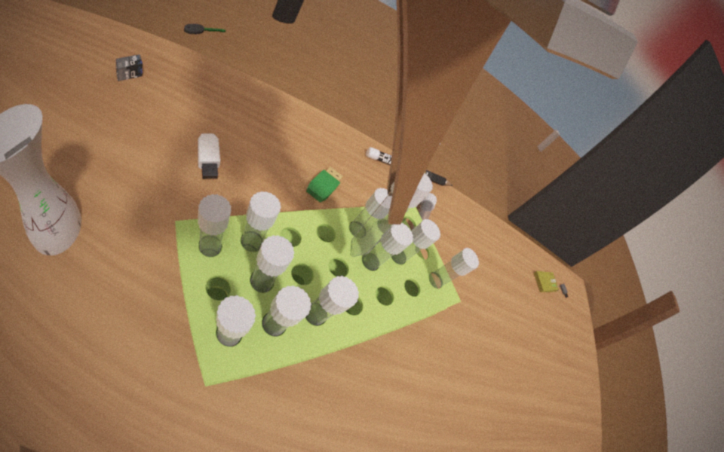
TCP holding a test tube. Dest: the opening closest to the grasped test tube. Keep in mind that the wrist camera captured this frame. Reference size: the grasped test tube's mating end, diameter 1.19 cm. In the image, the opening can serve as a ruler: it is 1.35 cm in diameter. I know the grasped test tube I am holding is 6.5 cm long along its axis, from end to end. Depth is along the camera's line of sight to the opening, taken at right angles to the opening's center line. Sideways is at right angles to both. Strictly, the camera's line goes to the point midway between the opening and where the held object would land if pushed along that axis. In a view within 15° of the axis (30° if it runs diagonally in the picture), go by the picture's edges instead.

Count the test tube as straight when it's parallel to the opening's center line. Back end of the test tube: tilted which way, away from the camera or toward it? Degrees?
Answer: Away from the camera, 4°

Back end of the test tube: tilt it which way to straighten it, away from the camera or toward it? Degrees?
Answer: Toward the camera, 4°

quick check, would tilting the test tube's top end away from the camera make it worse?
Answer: yes

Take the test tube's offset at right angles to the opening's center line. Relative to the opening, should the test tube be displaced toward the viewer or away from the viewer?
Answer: Toward the viewer

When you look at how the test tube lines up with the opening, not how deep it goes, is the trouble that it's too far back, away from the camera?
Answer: Yes
